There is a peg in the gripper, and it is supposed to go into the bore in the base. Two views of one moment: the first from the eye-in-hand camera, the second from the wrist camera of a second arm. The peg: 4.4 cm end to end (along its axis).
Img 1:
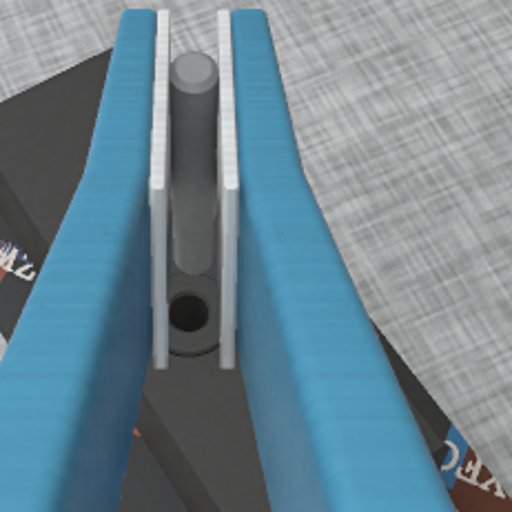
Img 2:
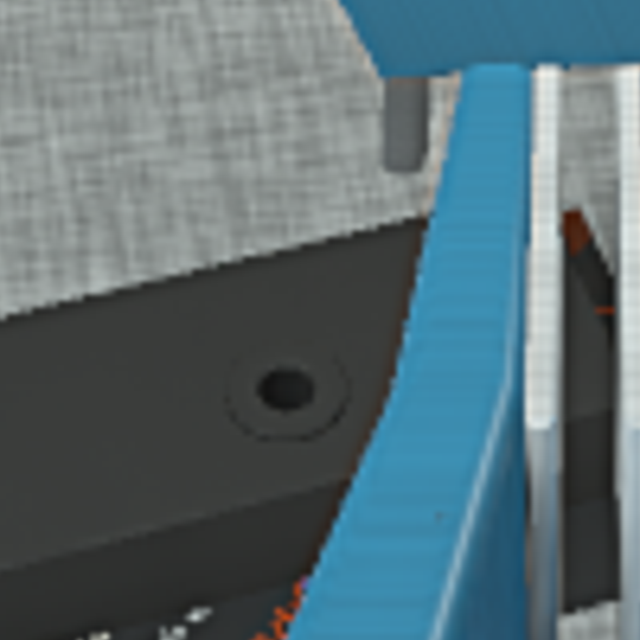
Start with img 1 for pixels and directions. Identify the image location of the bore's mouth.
[188, 311]
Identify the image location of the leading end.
[193, 259]
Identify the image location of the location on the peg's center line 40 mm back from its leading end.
[194, 91]
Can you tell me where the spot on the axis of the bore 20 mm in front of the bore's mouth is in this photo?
[188, 253]
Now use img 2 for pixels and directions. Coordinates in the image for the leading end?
[402, 162]
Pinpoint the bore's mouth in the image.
[286, 386]
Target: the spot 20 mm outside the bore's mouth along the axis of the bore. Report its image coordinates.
[280, 284]
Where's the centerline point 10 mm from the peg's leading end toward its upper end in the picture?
[407, 100]
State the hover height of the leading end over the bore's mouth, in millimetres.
45.1 mm
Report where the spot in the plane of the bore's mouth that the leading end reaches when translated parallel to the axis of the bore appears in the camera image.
[402, 405]
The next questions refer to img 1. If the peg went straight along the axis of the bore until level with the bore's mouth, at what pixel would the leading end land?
[193, 394]
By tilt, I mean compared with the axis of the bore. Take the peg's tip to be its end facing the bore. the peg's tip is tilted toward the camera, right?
no
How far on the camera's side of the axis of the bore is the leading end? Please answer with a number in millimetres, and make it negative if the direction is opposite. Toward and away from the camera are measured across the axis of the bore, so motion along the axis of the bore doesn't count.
14.4
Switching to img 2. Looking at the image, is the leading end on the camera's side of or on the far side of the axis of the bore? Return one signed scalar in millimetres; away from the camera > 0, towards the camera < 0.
-3.5
